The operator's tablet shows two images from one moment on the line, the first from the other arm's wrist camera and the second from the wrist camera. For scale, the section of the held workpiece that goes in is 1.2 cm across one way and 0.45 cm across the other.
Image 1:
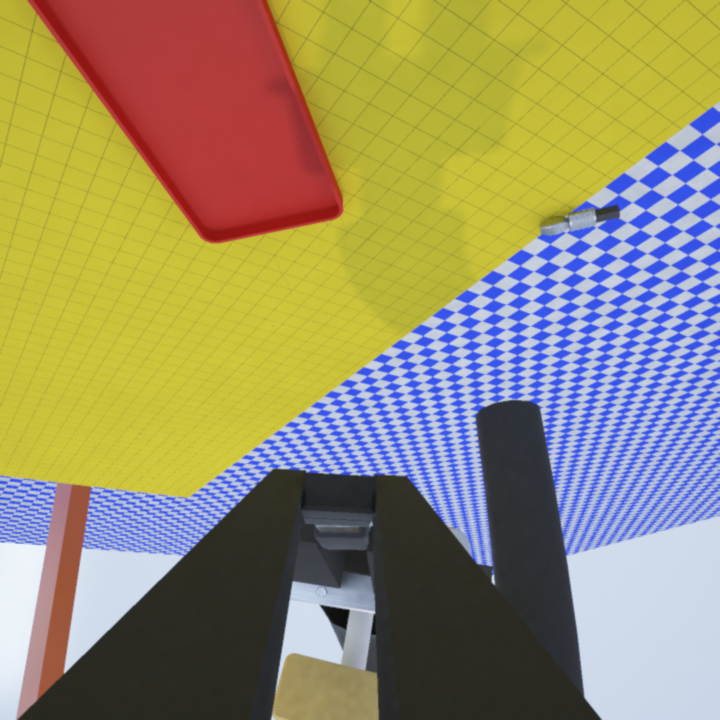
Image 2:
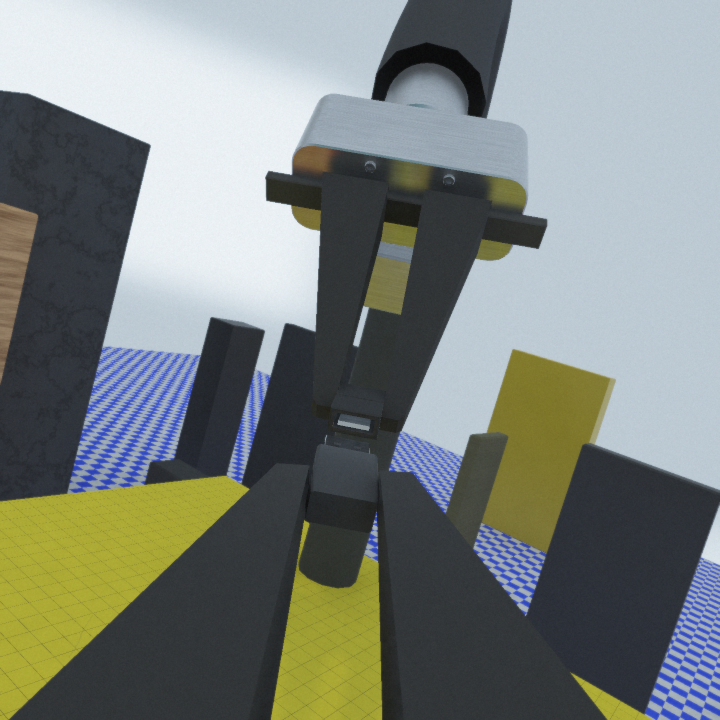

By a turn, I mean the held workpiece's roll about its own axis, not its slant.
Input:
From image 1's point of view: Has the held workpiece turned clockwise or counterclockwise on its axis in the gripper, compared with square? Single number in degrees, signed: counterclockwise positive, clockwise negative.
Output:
7
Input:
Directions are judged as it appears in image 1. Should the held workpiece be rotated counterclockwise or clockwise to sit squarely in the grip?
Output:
clockwise
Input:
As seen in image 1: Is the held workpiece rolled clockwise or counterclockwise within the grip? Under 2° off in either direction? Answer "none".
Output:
counterclockwise
